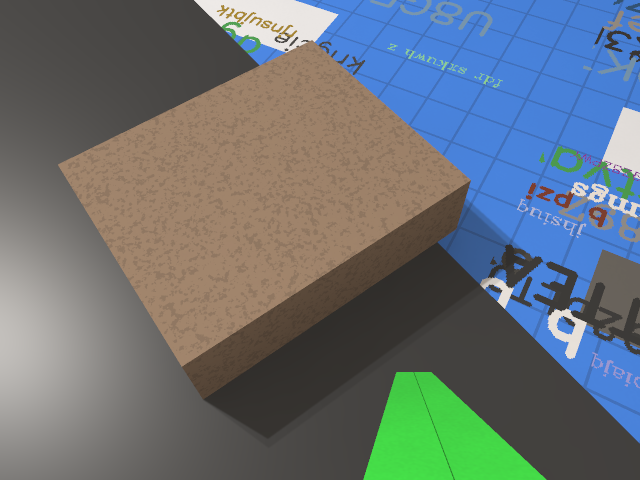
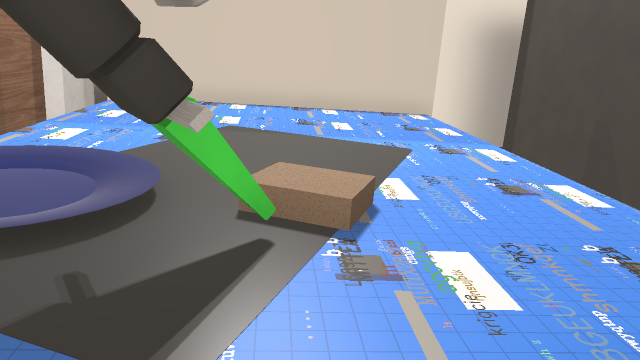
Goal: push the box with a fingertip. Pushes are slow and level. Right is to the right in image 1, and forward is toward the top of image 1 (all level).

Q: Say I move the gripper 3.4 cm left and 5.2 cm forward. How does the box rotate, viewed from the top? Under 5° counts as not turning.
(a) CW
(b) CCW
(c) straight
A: c

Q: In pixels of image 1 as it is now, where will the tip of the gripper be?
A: (275, 213)
